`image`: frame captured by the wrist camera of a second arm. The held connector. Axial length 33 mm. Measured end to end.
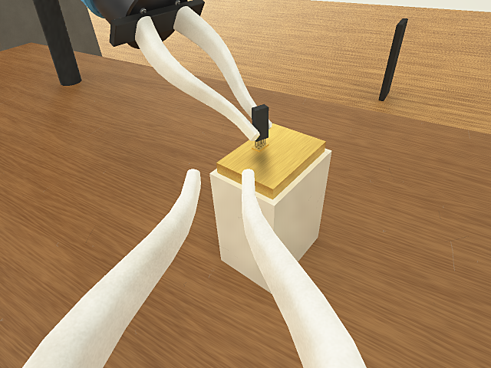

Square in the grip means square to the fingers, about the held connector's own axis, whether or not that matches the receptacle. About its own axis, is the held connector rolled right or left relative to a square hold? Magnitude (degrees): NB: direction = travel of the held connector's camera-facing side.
Can't tell exactly from this view: probably between 40.0° left and 1.0° right. A closer look or another angle would help.
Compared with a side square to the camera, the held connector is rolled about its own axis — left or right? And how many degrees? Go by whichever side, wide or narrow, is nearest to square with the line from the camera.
Unclear from this view: somewhere between 19.0° right and 61.0° right. I'd look again from closer, or from another side.
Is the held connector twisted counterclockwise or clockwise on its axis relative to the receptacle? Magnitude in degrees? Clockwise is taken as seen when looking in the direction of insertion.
Hard to tell from this view: probably between 53.0° clockwise and 12.0° clockwise. A closer look or another angle would help.
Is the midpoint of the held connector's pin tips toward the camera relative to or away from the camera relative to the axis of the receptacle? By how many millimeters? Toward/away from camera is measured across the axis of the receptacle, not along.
0.0 mm
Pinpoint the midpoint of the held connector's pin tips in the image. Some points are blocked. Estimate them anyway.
(260, 145)
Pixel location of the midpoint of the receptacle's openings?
(260, 145)
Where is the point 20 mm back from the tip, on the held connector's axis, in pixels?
(260, 122)
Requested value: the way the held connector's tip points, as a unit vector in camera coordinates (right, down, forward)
[0.04, 0.77, 0.64]
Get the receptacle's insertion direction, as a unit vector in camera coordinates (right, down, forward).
[0.04, 0.77, 0.64]
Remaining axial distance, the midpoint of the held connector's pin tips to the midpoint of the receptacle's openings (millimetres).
0.2 mm
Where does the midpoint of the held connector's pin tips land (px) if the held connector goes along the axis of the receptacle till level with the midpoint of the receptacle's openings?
(260, 145)
